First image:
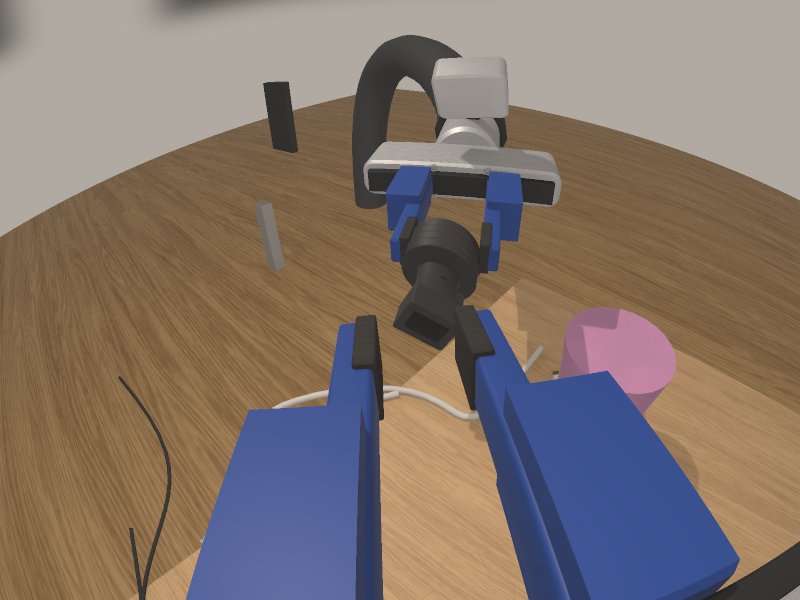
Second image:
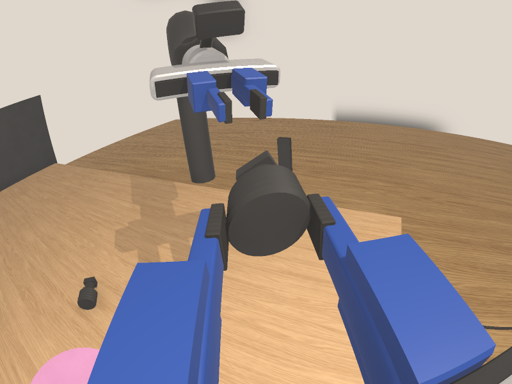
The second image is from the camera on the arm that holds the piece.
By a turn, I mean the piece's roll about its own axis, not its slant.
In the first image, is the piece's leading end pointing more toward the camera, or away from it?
toward

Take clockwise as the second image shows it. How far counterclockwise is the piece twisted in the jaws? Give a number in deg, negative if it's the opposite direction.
29
